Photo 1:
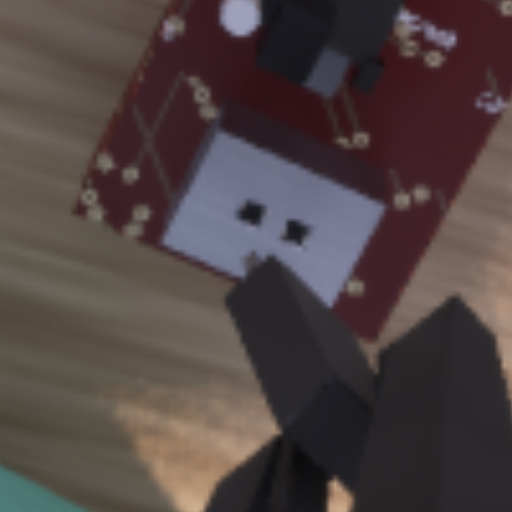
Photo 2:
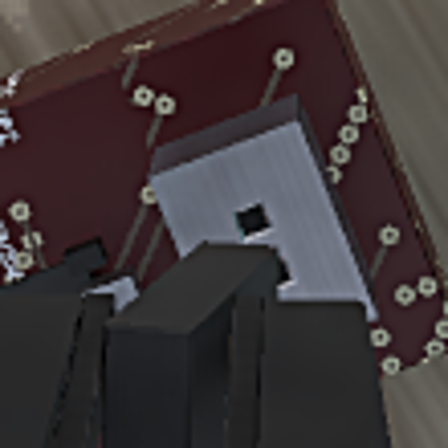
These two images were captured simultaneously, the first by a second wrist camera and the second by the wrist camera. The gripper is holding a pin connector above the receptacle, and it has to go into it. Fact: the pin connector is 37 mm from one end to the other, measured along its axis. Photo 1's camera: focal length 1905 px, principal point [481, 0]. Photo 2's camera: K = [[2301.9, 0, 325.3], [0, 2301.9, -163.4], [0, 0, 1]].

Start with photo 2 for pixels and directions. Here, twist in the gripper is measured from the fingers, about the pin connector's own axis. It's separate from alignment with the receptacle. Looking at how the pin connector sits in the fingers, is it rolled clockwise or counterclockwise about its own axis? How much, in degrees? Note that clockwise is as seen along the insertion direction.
Clockwise, 1°

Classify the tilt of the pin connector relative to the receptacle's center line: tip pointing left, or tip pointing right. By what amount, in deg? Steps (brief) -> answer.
Tip at [264, 289]
30 mm back along its center line: [171, 384]
If it were straight, that would be at [259, 430]
The difference has a component of 90.0 px left
At about 14.59 px/mm, that's 90.0 / 14.59 = 6.2 mm
Its tail end leans asin(6.2 / 30) = 12° that way, so its tip points right
So: Right, 12°

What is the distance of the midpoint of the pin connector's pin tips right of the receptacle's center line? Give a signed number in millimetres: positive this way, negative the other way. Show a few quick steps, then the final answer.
Tip at [264, 289], receptacle at [263, 248]
Gap along the axis ≈ 11.7 mm
Pushed straight in, it lands at [266, 245]
Its miss has a component of 2.7 px right
Scale that way ≈ 11.56 px/mm
Offset = 2.7 / 11.56 = 0.2 mm
So: 0.2

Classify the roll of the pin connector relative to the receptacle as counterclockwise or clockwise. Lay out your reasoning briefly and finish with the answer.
Across its tip, its midline runs from [255, 288] to [273, 289]
Matched to the receptacle, that would run from [256, 292] to [273, 286]
So it's rolled about 23° clockwise
So: Clockwise
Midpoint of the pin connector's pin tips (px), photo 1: [269, 277]
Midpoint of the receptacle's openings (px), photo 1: [273, 224]
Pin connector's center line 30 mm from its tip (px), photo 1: [334, 409]
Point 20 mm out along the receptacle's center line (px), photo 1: [266, 312]
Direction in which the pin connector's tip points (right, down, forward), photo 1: [-0.28, -0.23, 0.93]
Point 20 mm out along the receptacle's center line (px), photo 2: [260, 326]
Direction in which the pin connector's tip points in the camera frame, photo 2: [0.19, -0.03, 0.98]
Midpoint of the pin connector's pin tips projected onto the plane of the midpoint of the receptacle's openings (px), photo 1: [273, 227]

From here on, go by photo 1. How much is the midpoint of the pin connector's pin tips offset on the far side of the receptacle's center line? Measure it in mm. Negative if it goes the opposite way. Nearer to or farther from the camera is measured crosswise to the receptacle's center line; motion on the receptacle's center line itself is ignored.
0.4

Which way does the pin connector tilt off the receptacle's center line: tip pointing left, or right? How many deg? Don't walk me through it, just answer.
Left, 12°
